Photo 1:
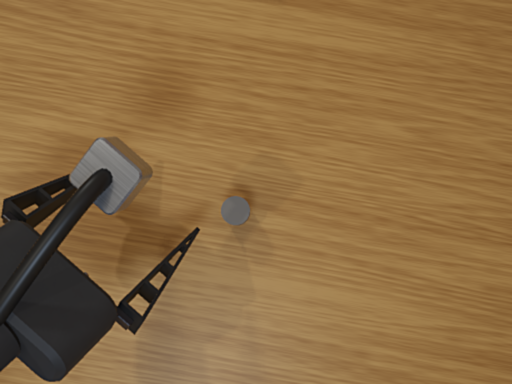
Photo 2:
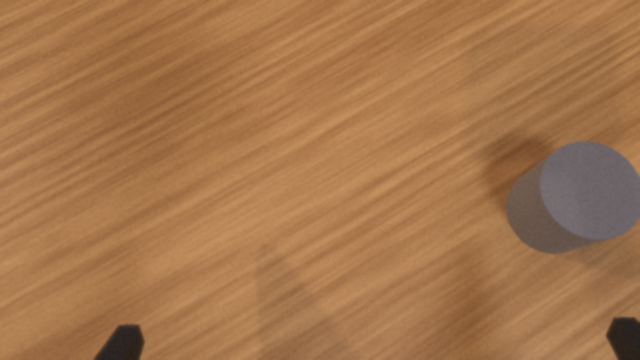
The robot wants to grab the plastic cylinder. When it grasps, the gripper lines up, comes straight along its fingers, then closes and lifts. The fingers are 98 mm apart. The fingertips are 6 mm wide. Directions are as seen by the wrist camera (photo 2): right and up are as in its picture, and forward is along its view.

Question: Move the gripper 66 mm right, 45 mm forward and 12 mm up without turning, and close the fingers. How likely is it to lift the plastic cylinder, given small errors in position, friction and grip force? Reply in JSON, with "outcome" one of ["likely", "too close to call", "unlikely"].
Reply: {"outcome": "unlikely"}

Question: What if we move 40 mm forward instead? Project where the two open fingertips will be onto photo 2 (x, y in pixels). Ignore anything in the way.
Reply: (191, 291) and (529, 285)

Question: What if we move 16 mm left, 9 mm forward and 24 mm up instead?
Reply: (87, 217) and (518, 210)

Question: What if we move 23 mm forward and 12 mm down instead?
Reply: (173, 352) and (557, 346)
